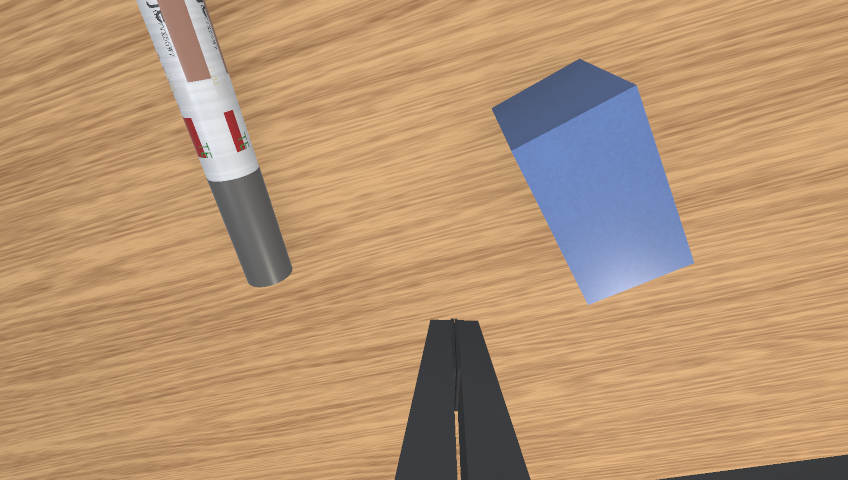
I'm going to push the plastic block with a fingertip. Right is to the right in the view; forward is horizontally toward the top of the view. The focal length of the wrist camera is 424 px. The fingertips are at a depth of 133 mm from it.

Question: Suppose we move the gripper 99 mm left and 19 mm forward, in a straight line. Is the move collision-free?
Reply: Yes

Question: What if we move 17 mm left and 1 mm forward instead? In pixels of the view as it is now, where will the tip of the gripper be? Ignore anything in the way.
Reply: (397, 335)
